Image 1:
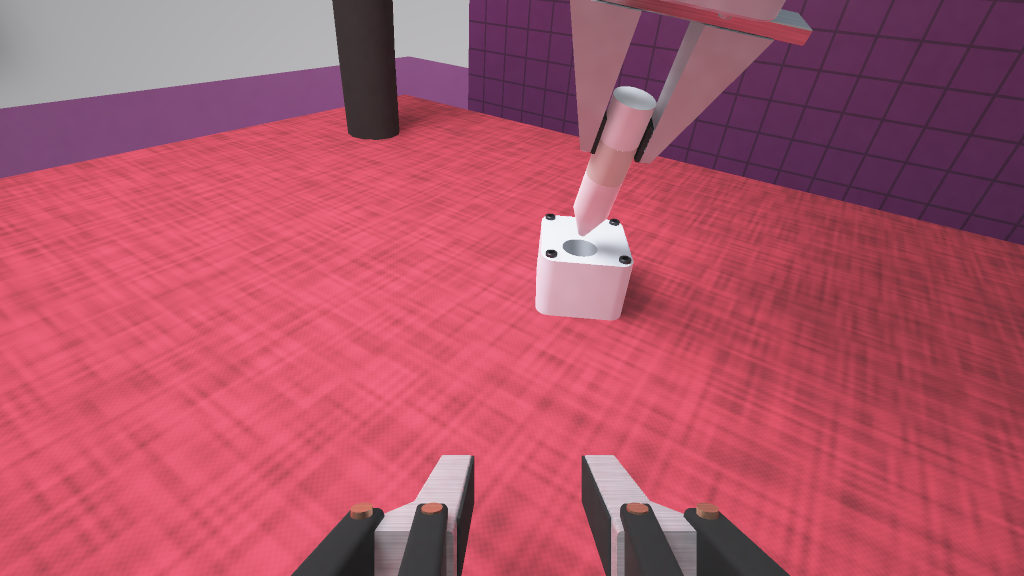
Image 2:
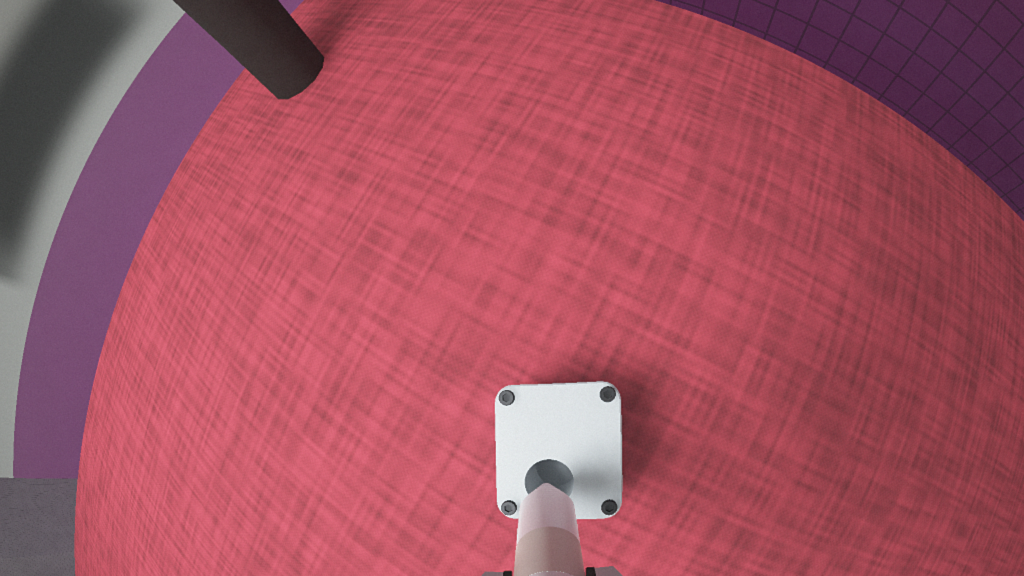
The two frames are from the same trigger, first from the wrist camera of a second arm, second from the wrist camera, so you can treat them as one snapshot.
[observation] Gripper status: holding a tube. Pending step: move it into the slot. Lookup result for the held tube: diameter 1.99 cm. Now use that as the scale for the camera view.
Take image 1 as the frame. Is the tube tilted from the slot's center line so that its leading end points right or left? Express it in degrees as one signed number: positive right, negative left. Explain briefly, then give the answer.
Leading end at (581, 233)
50 mm back along its center line: (609, 162)
If it were straight, that would be at (596, 148)
The difference has a component of 15.4 px right
At about 1.97 px/mm, that's 15.4 / 1.97 = 7.8 mm
Its rear end leans asin(7.8 / 50) = 9° that way, so its leading end points left
Final answer: -9
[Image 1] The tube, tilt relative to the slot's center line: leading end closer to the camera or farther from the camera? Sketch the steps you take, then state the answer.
If it were straight, the tube would be seen about 63° from end-on
It's seen about 49° from end-on
Its rear end leans 63 - 49 = 14° closer to the camera, so its leading end points farther from the camera
Final answer: farther
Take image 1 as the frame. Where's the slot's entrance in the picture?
(579, 247)
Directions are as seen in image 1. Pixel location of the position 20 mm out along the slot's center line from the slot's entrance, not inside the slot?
(585, 217)
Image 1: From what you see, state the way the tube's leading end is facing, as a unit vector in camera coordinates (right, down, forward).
[-0.17, 0.63, 0.76]
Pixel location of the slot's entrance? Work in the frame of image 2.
(549, 482)
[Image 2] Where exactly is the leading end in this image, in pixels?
(546, 488)
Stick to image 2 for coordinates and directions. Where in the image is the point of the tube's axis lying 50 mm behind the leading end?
(548, 567)
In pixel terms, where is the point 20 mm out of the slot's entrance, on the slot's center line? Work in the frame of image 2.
(543, 494)
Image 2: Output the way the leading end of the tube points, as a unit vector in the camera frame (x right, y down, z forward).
[0.06, -0.02, 1.00]
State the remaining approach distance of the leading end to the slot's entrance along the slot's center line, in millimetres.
9.6 mm
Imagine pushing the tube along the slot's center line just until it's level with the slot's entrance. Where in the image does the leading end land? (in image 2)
(548, 482)
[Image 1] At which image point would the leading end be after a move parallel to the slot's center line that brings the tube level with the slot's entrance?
(579, 247)
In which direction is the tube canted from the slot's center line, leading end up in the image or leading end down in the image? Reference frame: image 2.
up
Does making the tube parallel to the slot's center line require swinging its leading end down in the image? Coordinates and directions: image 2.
yes
